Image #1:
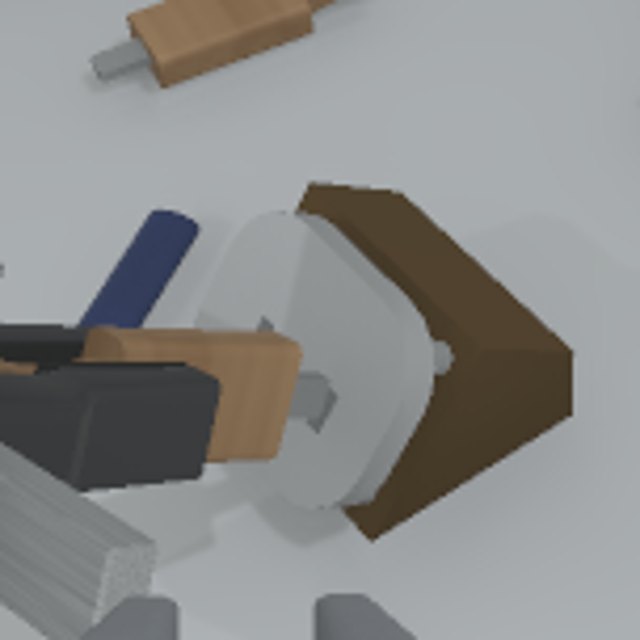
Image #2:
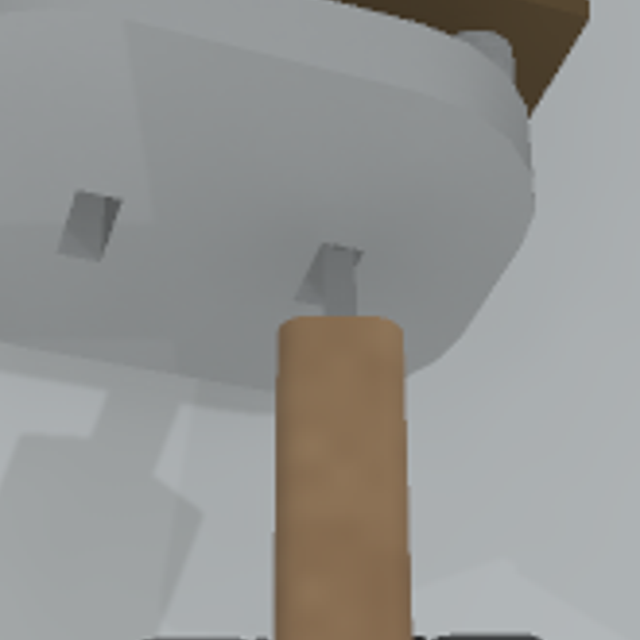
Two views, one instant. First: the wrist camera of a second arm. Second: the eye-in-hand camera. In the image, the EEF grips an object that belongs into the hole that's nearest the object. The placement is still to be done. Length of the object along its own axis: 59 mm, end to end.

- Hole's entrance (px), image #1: (322, 409)
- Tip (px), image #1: (322, 395)
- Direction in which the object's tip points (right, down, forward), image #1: [0.72, 0.05, 0.69]
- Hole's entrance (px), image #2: (327, 276)
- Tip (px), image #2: (338, 272)
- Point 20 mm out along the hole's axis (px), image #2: (329, 519)
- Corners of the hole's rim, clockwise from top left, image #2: (322, 242), (364, 251), (333, 308), (292, 300)
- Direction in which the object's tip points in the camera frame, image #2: [-0.05, -0.87, 0.49]
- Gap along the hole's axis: 1.6 mm
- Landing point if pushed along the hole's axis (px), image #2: (338, 254)
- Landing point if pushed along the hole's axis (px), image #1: (329, 395)
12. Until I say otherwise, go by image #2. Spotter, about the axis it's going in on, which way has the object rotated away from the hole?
Counterclockwise
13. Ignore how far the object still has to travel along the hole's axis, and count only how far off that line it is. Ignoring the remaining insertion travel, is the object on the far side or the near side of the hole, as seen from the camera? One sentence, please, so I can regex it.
It is on the near side.
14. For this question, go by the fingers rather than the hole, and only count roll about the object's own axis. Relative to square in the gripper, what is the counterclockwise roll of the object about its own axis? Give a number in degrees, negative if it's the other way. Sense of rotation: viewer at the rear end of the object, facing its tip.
-1
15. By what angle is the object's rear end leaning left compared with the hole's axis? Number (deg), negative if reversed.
0
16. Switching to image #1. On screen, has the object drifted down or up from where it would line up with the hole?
Up
